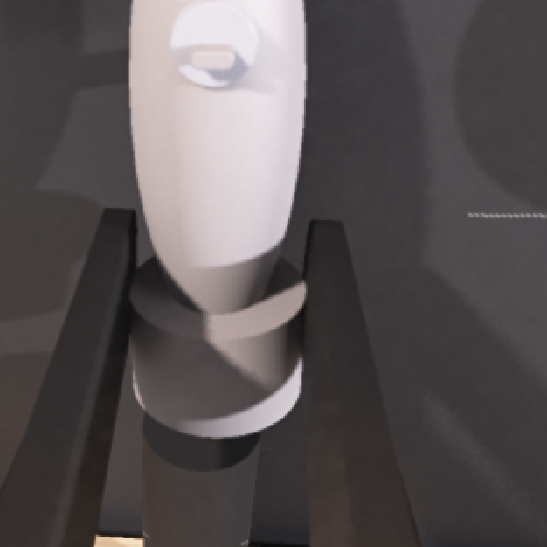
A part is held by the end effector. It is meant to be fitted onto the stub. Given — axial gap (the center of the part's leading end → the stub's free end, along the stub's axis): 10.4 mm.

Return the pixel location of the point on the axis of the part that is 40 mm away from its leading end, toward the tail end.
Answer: (217, 41)

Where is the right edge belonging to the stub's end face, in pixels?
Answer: (261, 428)

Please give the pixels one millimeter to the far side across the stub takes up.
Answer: 6.2

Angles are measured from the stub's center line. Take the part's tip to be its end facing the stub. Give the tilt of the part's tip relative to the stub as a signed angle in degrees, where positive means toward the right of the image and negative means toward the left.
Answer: +3°

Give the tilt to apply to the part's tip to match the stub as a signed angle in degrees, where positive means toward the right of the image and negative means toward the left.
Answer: -3°

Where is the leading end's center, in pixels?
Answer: (216, 382)

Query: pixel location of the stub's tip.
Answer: (201, 424)

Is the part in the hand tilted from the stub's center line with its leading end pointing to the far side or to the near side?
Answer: Near side

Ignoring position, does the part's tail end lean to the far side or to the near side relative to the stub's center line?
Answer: Far side

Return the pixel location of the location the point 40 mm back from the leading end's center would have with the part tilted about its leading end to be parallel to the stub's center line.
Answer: (237, 62)

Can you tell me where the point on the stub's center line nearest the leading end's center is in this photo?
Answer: (205, 363)

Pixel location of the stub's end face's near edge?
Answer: (198, 471)

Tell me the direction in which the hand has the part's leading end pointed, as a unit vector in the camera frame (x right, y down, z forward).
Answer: [0.02, 0.85, 0.52]

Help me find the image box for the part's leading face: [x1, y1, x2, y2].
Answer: [133, 333, 299, 439]

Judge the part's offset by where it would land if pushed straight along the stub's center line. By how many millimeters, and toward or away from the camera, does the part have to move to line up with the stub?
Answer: 2.9 mm away from the camera.

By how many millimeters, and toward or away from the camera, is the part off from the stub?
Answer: 2.9 mm toward the camera.

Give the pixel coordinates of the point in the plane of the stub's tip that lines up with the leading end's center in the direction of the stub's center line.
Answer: (212, 444)
